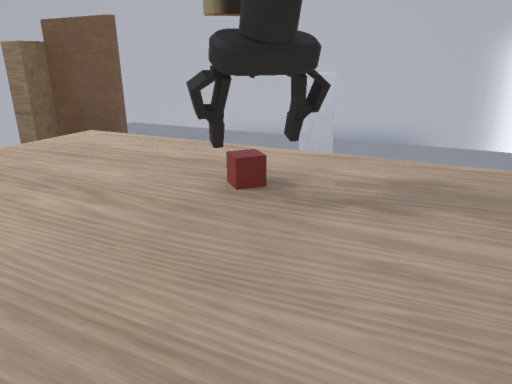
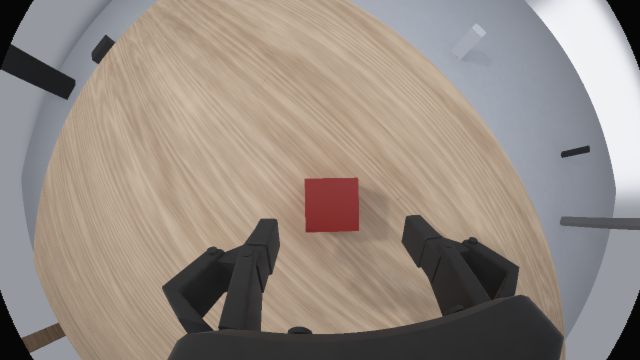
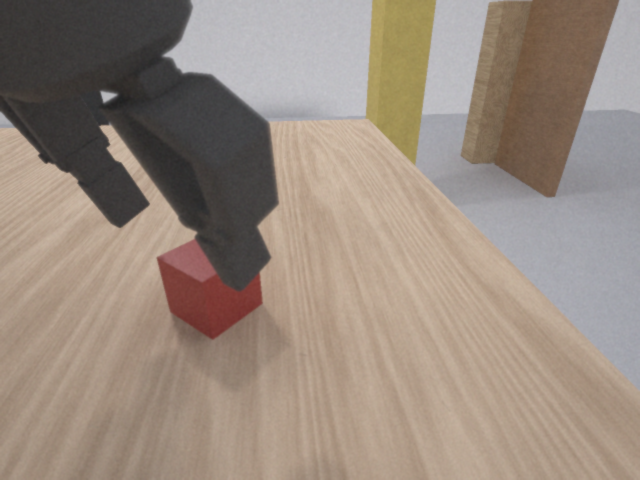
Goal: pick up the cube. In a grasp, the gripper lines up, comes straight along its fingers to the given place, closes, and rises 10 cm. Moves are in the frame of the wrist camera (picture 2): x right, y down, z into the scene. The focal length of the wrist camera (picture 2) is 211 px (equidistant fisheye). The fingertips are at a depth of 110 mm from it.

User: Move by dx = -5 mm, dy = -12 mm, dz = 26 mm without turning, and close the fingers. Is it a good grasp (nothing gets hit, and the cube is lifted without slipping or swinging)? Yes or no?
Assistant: Yes
